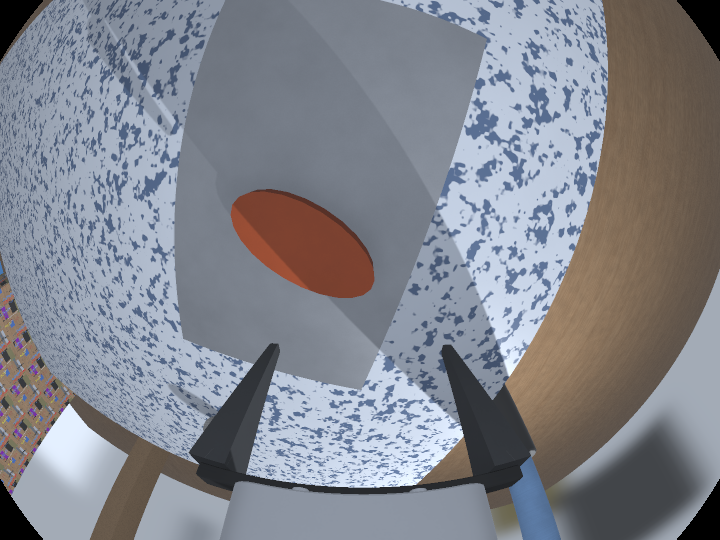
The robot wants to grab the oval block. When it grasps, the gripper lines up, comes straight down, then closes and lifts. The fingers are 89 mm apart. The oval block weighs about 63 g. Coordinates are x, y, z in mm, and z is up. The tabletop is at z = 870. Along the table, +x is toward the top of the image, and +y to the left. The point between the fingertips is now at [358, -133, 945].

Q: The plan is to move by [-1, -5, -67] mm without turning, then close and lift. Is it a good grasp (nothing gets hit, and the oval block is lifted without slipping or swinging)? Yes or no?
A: No
